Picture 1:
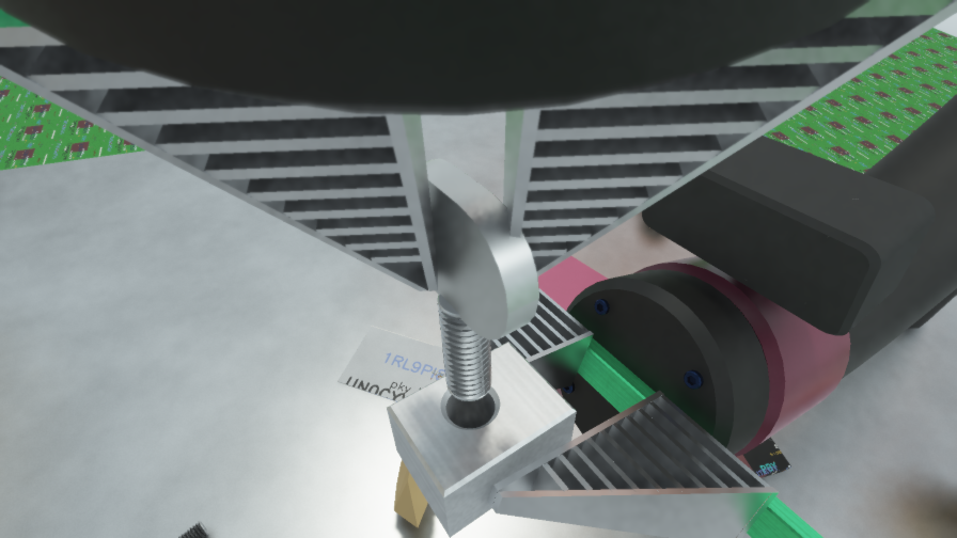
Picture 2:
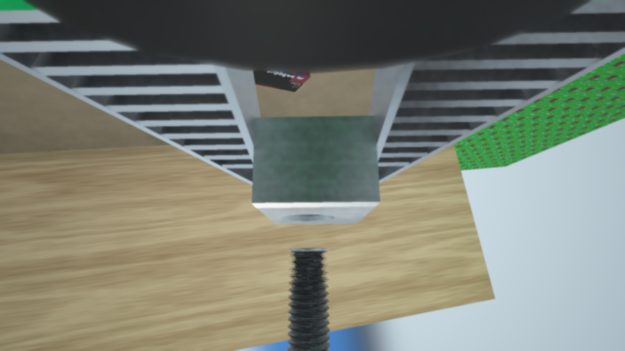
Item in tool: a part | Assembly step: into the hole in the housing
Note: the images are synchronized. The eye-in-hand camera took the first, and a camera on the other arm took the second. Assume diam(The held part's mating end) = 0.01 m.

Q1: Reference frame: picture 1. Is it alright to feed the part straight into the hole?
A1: Yes. It's lined up and straight, so push it straight in.

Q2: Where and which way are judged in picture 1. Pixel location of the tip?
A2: [469, 383]

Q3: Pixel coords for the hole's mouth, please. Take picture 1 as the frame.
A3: [470, 403]

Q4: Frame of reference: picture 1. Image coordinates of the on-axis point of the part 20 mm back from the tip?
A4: [464, 318]

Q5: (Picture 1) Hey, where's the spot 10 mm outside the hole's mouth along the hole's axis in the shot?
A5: [468, 375]

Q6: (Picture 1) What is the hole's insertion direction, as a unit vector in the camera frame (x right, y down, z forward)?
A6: [0.03, 0.77, 0.64]

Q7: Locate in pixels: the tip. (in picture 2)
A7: [308, 248]

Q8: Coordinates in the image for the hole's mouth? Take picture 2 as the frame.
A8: [307, 217]

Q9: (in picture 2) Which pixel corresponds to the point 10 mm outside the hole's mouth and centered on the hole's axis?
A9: [308, 259]

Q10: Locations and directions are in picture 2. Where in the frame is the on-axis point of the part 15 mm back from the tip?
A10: [308, 314]

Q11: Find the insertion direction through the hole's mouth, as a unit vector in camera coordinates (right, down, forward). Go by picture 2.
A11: [-0.01, -0.97, 0.24]

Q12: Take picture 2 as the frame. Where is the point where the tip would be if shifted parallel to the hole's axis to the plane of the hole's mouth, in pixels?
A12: [308, 217]

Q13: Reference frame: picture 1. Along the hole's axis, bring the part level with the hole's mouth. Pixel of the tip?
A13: [470, 404]
